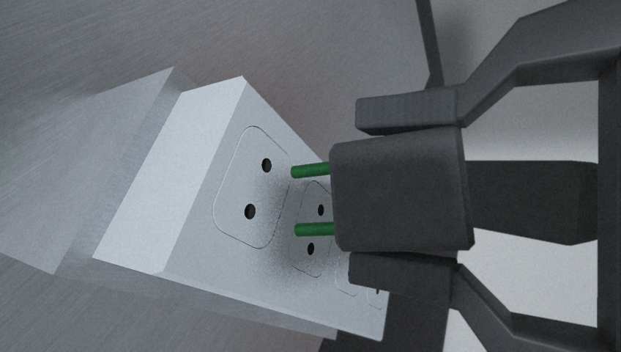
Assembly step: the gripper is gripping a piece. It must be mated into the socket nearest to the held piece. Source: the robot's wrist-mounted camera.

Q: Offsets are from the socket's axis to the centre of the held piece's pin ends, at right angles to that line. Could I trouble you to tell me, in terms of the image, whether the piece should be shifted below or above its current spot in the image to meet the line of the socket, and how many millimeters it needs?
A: Above, 4.4 mm
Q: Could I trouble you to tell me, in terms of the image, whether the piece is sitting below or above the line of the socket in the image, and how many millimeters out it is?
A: Below, 4.4 mm
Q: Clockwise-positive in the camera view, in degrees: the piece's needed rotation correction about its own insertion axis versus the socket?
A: 25°
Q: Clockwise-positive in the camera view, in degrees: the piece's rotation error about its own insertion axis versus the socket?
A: -25°
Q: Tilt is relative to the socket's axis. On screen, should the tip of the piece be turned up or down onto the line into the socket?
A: up
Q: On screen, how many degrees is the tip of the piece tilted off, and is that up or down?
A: 6°, down
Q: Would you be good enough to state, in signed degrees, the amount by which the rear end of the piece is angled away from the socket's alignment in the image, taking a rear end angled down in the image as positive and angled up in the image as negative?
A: -6°
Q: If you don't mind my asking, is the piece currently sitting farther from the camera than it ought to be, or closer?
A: closer
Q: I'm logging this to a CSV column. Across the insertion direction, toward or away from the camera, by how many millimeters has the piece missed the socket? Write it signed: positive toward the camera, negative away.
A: 1.9
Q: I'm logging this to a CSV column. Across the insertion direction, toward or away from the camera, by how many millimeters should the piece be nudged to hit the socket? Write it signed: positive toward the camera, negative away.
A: -1.9
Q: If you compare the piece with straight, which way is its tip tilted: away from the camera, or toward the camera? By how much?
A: Toward the camera, 10 degrees
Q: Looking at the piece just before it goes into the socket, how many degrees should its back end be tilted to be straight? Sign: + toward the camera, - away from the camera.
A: +10°
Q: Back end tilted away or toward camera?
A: away
